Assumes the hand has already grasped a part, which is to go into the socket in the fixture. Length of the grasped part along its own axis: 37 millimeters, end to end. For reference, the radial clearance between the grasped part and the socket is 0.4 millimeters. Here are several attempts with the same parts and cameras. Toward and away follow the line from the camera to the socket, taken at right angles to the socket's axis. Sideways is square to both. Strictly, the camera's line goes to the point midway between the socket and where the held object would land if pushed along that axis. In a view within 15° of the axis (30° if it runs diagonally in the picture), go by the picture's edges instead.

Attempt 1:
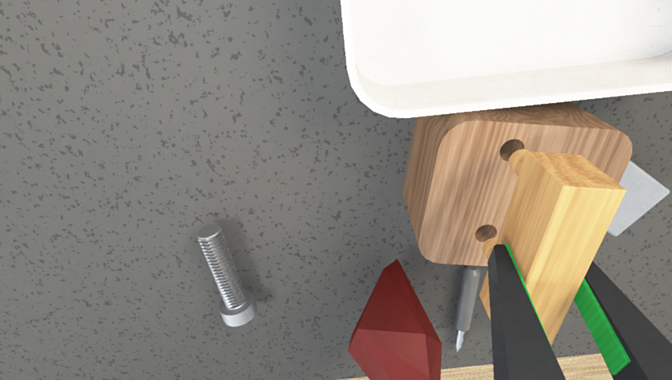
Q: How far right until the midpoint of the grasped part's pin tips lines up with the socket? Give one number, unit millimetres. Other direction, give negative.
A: 0.2

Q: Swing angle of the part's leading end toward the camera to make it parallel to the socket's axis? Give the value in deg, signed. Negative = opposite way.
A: 1

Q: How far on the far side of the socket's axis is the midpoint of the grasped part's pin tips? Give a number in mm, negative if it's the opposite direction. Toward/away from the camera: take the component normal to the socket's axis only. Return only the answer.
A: -0.2

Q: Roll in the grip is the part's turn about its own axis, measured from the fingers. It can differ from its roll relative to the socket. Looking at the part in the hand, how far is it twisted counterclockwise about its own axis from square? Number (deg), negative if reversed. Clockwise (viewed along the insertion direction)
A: -4
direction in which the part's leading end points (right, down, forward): [0.01, -0.48, 0.88]

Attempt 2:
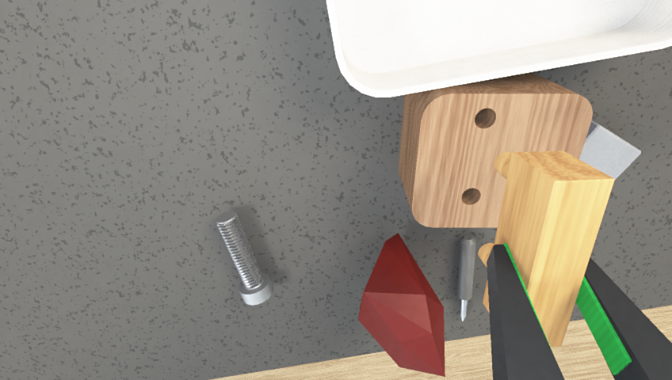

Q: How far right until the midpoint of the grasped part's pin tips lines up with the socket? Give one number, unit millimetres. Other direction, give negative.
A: 5.5

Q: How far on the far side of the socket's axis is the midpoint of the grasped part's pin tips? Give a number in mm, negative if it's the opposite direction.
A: 2.3

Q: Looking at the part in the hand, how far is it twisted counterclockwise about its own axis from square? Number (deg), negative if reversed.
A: 0
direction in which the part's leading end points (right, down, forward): [-0.09, -0.42, 0.90]

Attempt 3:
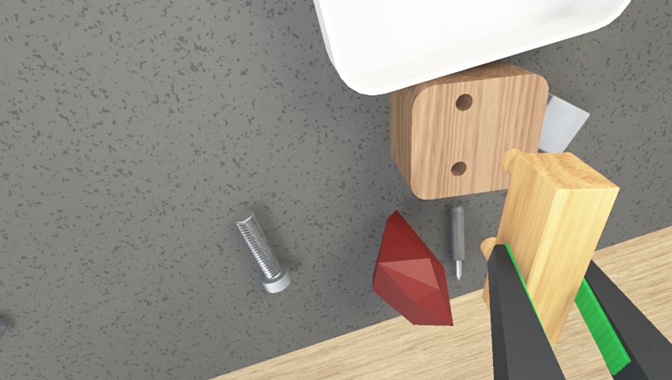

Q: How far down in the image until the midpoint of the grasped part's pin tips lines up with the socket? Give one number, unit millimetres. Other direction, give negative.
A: -8.6

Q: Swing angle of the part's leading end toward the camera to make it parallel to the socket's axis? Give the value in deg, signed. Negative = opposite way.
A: 3

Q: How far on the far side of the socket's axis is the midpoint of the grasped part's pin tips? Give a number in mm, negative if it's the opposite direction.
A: -9.8

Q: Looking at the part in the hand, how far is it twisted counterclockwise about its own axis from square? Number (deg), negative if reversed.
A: 0
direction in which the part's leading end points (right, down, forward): [-0.05, -0.49, 0.87]

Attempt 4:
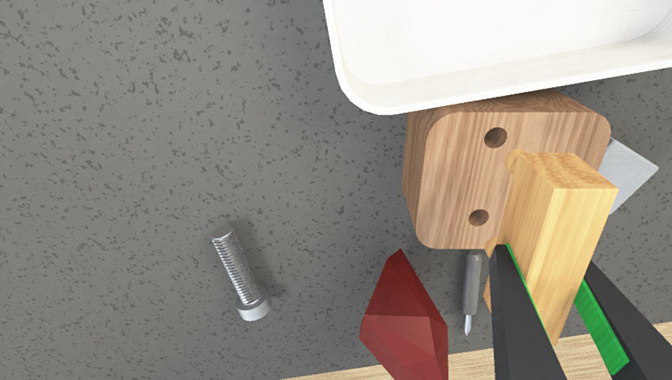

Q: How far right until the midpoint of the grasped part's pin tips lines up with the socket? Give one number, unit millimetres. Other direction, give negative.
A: 0.0

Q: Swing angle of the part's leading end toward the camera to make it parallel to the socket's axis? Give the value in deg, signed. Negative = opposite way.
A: 0

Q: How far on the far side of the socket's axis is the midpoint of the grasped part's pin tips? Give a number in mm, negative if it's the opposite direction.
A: 0.0

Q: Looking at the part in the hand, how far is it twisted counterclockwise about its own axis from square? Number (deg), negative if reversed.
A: 0
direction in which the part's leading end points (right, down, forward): [0.00, -0.49, 0.87]

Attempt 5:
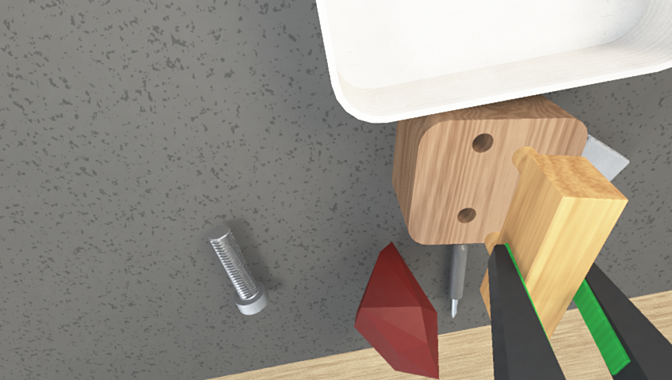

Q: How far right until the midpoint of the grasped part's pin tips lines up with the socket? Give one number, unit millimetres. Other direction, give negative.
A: -5.8

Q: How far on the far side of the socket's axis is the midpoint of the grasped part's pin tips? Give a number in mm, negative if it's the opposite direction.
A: -6.2

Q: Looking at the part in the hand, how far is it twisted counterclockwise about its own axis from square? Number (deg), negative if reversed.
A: -3
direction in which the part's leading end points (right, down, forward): [0.02, -0.56, 0.83]

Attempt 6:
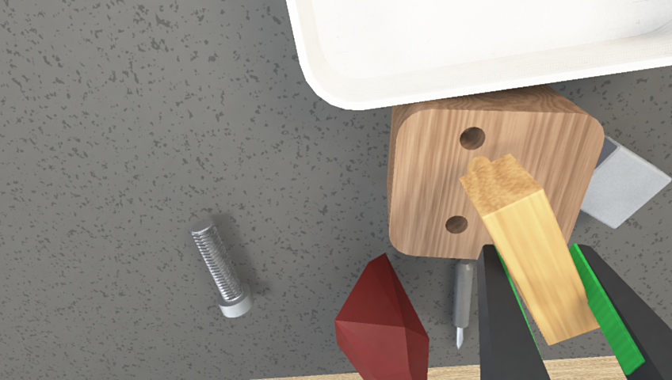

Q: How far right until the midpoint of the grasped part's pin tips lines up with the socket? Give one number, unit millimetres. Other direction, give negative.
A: -7.2

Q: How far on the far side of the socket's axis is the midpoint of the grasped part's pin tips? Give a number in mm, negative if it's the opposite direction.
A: 9.0

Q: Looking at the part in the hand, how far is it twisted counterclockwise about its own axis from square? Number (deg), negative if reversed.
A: 32
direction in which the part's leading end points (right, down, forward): [0.00, -0.49, 0.87]
